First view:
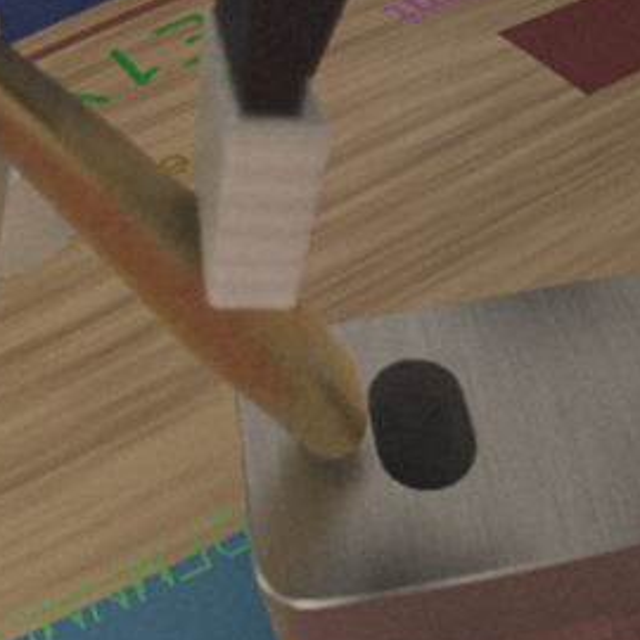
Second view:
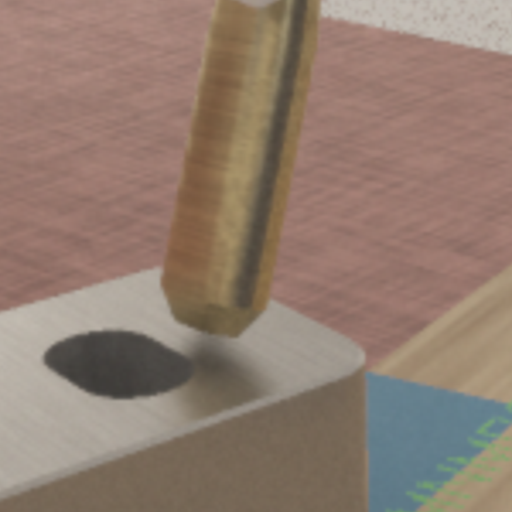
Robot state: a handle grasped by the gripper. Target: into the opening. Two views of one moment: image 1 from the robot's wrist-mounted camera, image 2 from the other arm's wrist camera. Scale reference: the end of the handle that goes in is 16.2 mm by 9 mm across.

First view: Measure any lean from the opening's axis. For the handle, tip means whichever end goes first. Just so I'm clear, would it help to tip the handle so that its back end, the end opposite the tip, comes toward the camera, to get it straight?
No
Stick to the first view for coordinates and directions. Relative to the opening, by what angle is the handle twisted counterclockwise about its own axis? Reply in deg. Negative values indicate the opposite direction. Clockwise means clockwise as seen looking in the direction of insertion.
0.0
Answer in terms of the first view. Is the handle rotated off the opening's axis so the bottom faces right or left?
Right
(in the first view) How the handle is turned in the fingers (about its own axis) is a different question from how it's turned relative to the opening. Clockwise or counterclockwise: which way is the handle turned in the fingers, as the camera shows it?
counterclockwise
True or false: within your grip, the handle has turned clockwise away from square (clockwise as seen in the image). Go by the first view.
False
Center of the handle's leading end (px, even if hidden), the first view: [340, 412]
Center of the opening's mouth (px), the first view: [421, 421]
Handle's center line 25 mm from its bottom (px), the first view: [261, 334]
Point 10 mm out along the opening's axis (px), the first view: [425, 381]
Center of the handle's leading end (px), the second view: [206, 328]
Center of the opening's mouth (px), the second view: [118, 363]
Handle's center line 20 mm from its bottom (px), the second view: [237, 166]
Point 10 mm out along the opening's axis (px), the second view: [112, 285]
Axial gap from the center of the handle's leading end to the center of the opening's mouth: 2.1 mm
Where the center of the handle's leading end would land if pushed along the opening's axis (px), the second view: [207, 344]
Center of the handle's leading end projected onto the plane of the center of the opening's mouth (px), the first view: [340, 419]
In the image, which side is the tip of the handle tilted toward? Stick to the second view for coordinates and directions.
Left
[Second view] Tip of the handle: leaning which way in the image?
Left
